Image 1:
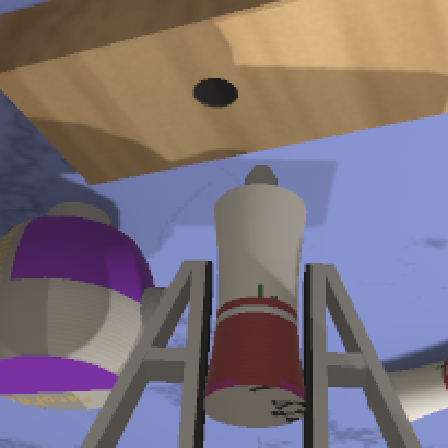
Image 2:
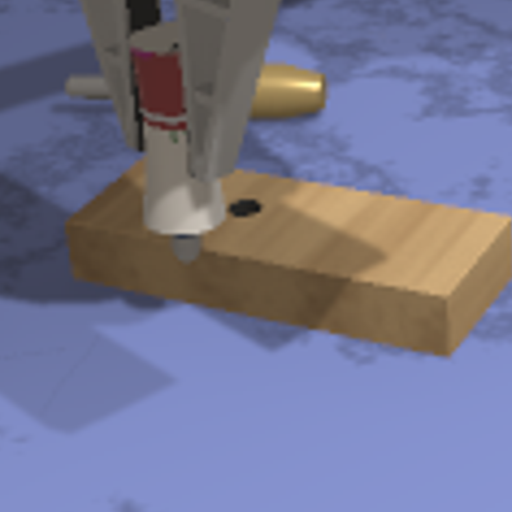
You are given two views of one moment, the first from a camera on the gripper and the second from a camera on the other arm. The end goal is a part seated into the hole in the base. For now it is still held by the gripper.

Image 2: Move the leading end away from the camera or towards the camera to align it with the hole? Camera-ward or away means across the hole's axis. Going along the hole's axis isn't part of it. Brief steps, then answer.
Image 2: leading end at (187, 257), hole at (244, 207)
Image 1: leading end at (261, 171), hole at (215, 93)
Let g be the gap along the axis, d the offset away from image 2's camera, and s the offset to the right in image 2
s ≈ -9.1 mm
In image 2 it looks -6.3 mm out along the axis: 0.88 g + 0.47 d + 0.01 s = -6.3
In image 1 it looks 6.7 mm across the axis (right is positive): -0.85 d + 0.53 s = 6.7
Solving: g = 0.2 mm, d = -13.6 mm
Answer: Away

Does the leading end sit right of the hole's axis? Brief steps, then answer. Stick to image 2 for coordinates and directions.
Leading end at (187, 257), hole at (244, 207)
Gap along the axis ≈ 0.2 mm
Pushed straight in, it lands at (187, 259)
Its miss has a component of 62.3 px left
Scale that way ≈ 6.81 px/mm
Offset = 62.3 / 6.81 = 9.1 mm
Answer: No

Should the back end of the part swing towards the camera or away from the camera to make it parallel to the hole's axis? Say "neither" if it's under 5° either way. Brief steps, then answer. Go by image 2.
If it were straight, the part would be seen about 61° from end-on
It's seen about 62° from end-on
Its back end leans 62 - 61 = 1° away from the camera, so its leading end points towards the camera
Answer: neither
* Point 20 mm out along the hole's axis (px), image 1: (206, 237)
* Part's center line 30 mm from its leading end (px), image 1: (255, 376)
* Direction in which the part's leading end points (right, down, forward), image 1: [0.03, -0.84, 0.55]
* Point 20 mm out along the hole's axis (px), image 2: (232, 86)
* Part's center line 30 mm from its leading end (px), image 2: (174, 63)
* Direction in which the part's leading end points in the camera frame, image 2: [0.04, 0.91, 0.42]
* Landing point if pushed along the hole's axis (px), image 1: (261, 169)

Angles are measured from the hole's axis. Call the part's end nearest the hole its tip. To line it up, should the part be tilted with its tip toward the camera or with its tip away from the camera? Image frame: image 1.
Tilt it 3° with its tip toward the camera.

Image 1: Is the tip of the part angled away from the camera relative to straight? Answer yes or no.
yes
